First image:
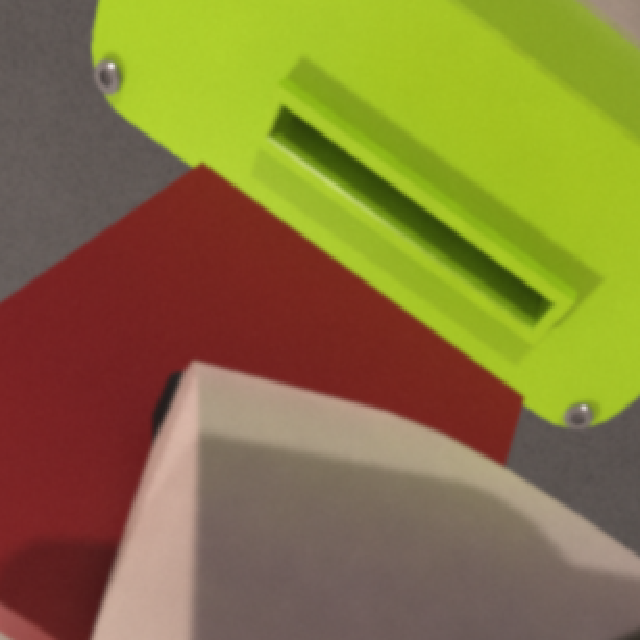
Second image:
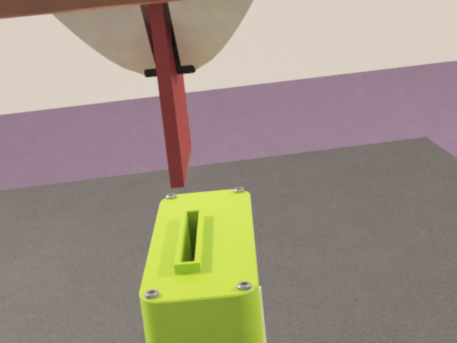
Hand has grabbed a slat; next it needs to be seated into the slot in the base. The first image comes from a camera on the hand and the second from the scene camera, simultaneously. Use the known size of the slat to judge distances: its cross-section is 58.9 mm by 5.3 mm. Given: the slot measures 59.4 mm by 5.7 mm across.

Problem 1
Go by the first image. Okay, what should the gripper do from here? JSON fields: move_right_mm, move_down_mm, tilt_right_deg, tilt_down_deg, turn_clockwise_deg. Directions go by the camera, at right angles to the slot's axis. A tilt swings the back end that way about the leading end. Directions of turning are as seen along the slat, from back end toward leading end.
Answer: {"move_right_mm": 0.0, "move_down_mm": 0.0, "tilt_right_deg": 0, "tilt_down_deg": 0, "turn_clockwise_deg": 0}
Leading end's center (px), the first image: (358, 295)
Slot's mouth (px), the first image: (411, 221)
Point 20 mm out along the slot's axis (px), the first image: (379, 266)
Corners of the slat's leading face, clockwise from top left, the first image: (203, 161), (525, 396), (501, 418), (191, 193)
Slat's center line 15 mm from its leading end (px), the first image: (325, 342)
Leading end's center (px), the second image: (182, 165)
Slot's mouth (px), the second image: (190, 233)
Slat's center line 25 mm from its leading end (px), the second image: (175, 108)
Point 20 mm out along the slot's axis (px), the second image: (185, 190)
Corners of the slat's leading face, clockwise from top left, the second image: (180, 147), (191, 146), (184, 187), (170, 188)
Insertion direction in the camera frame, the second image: [0.10, 0.95, 0.29]
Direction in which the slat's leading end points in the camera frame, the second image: [0.10, 0.95, 0.29]
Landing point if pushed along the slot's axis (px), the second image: (190, 233)
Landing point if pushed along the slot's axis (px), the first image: (411, 221)
